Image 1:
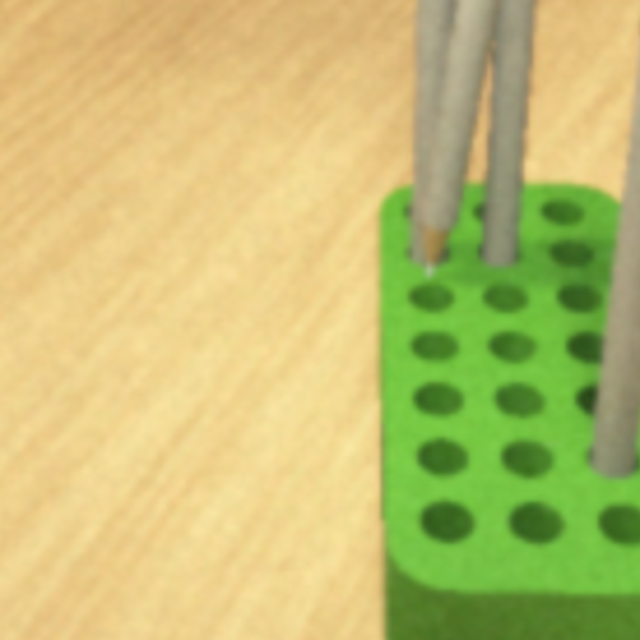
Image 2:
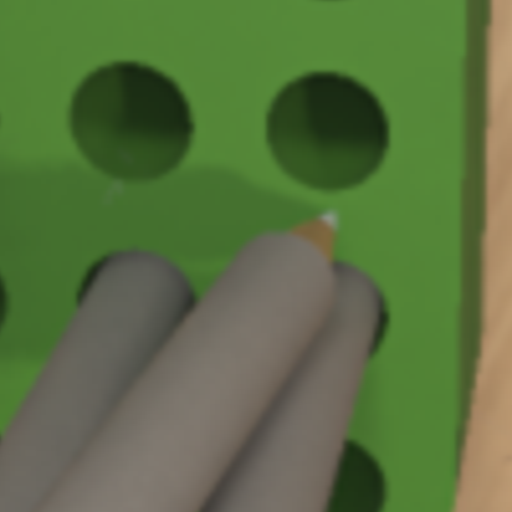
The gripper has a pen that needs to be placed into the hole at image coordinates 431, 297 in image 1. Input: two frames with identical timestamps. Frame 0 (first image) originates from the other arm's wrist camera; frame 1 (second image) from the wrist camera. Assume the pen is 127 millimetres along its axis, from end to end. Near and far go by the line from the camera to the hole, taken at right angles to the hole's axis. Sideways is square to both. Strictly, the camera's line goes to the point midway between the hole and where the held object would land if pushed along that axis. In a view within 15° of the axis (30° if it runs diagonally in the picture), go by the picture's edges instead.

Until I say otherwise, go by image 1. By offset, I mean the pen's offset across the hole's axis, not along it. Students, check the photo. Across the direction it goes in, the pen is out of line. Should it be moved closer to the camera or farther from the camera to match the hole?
Closer

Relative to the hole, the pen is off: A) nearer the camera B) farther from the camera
B

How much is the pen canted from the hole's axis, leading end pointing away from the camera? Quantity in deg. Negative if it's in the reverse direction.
-1

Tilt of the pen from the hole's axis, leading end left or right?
left

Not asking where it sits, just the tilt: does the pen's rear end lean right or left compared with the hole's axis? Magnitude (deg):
right, 7°

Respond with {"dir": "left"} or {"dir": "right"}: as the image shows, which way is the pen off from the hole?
{"dir": "left"}

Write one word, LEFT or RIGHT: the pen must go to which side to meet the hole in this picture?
RIGHT
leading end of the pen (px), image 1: [428, 276]
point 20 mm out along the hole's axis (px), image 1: [434, 214]
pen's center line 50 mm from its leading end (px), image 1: [468, 58]
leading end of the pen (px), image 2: [331, 217]
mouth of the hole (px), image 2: [327, 132]
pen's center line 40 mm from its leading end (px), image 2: [175, 432]
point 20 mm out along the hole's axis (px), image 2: [291, 219]
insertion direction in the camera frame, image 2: [0.00, -0.42, 0.91]
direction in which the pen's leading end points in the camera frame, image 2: [0.12, -0.42, 0.90]
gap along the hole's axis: 0.2 mm
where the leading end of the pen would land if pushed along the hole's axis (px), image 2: [331, 216]
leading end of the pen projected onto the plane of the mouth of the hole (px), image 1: [428, 277]

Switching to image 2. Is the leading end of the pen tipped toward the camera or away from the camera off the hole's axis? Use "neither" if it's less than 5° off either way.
neither
